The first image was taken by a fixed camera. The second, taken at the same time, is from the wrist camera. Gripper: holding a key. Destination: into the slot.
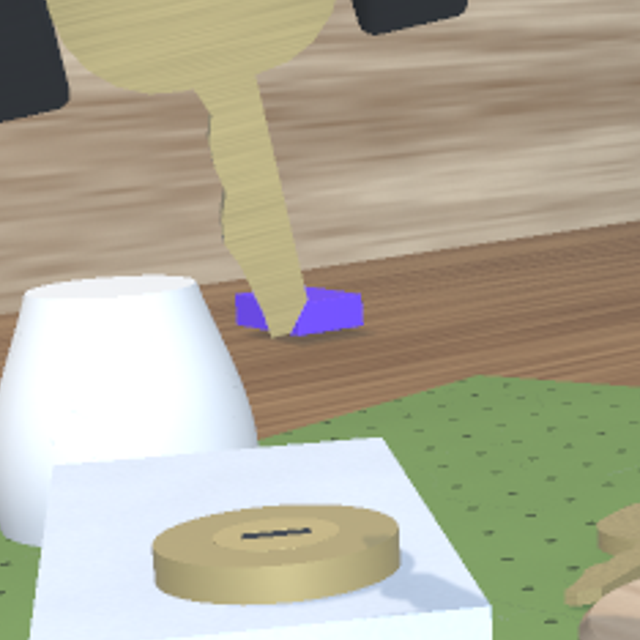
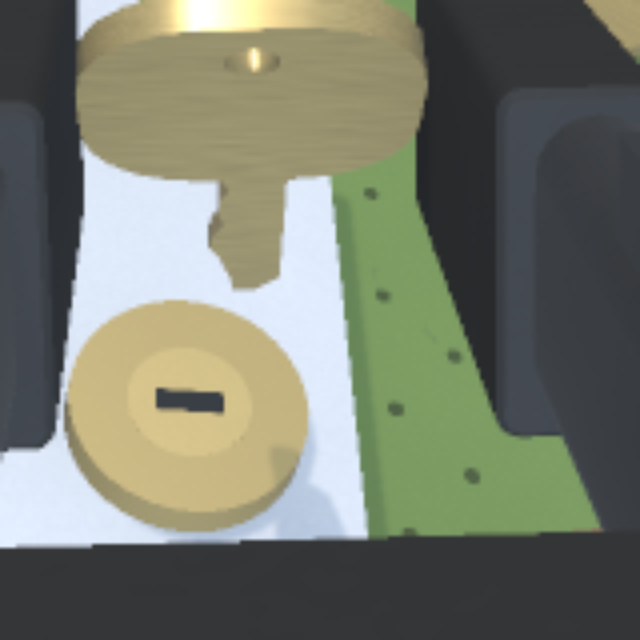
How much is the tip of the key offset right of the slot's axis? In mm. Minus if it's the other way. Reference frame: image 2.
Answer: 1.8
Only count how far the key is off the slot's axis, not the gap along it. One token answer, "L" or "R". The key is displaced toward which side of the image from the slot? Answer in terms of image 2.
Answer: R
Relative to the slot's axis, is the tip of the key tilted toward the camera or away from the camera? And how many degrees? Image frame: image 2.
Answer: away, 19°
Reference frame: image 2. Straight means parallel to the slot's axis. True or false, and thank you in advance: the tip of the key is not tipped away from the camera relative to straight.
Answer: False
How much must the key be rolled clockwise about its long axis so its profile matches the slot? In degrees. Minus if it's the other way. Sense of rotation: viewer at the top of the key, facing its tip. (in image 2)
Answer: 1
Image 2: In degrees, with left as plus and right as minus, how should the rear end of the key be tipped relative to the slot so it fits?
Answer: -5°
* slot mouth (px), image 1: (276, 533)
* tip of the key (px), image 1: (279, 331)
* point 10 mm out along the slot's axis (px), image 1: (268, 434)
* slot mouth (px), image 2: (189, 401)
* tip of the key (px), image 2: (242, 279)
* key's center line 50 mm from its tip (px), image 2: (252, 23)
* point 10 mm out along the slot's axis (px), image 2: (206, 340)
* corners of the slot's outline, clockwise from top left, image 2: (155, 388), (223, 393), (224, 413), (155, 409)
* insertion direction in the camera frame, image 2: [-0.16, 0.76, 0.63]
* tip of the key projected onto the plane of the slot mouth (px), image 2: (207, 405)
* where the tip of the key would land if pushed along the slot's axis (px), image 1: (294, 533)
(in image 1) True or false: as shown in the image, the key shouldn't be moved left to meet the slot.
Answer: False
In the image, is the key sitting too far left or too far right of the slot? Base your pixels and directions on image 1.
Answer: Right
